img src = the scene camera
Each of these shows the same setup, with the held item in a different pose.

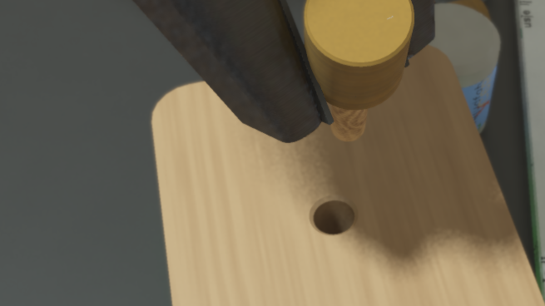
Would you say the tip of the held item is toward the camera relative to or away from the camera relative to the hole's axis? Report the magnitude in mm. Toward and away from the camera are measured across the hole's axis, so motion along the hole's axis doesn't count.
Away, 5 mm
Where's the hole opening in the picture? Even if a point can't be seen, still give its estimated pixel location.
[333, 215]
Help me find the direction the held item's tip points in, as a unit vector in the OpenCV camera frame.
[-0.03, 0.33, 0.94]
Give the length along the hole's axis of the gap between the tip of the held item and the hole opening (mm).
23 mm

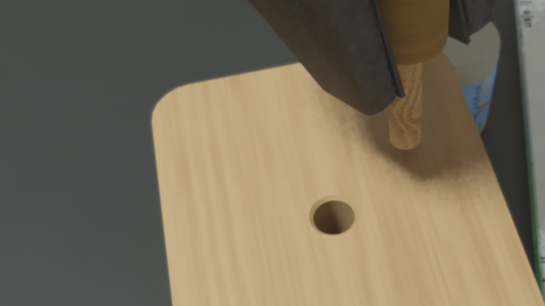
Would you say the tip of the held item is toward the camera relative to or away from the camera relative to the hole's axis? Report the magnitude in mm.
Away, 17 mm
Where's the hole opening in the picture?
[333, 215]
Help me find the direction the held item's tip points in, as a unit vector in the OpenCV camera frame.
[0.04, 0.67, 0.74]
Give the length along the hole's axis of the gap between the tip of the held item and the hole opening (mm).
3 mm

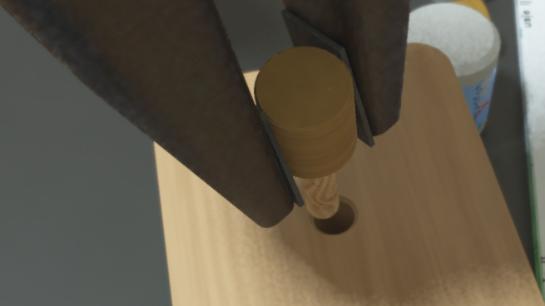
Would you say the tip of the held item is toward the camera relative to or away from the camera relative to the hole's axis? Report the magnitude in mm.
Away, 2 mm
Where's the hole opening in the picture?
[333, 215]
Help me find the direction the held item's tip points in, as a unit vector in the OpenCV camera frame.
[0.05, 0.46, 0.88]
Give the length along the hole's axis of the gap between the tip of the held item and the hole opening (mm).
2 mm

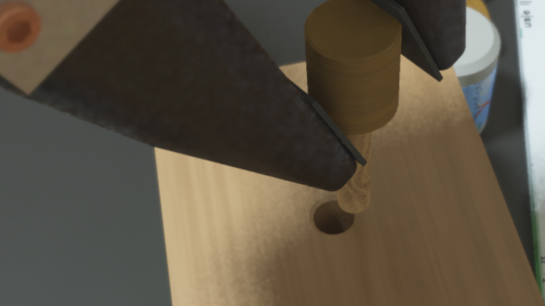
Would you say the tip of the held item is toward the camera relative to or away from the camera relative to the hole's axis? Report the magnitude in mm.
0 mm
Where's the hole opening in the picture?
[333, 215]
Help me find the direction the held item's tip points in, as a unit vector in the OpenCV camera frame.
[0.01, 0.66, 0.75]
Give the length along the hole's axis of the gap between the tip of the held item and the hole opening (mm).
4 mm

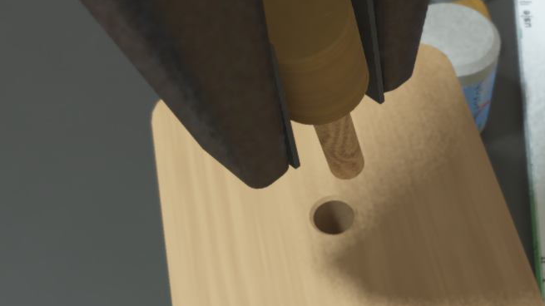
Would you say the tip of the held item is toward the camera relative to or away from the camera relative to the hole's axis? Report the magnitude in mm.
Toward, 5 mm
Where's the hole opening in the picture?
[333, 215]
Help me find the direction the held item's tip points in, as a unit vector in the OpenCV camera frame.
[0.15, 0.48, 0.87]
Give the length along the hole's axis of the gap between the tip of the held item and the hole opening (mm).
23 mm

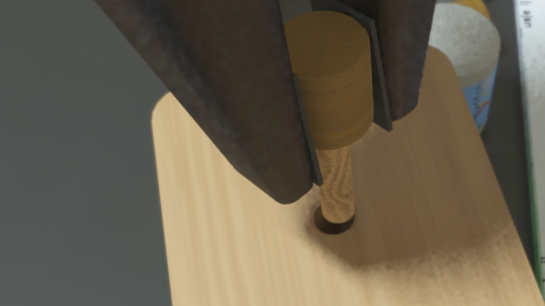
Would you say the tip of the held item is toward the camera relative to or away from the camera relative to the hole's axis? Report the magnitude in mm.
Toward, 2 mm
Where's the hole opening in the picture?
[333, 215]
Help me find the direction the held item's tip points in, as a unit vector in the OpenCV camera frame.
[0.06, 0.63, 0.77]
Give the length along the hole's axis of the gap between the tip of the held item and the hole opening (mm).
4 mm

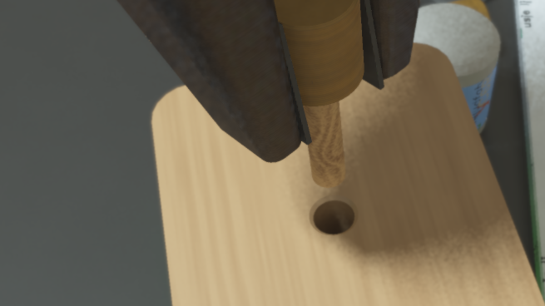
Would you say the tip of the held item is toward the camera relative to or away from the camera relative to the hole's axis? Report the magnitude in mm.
0 mm
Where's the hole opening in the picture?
[333, 215]
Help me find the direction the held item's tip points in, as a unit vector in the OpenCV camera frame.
[0.06, 0.63, 0.77]
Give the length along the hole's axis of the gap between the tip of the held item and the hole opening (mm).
14 mm

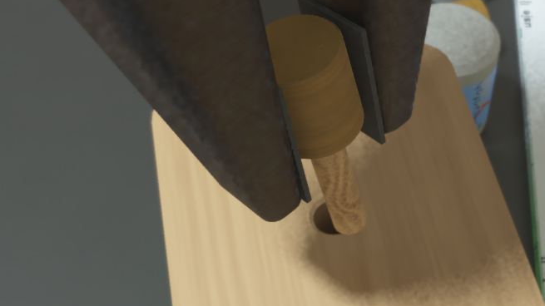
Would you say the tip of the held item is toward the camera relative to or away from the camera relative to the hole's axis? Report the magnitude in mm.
Toward, 8 mm
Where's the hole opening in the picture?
[333, 215]
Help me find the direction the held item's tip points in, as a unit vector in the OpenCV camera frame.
[0.20, 0.64, 0.74]
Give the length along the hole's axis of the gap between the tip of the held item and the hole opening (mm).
9 mm
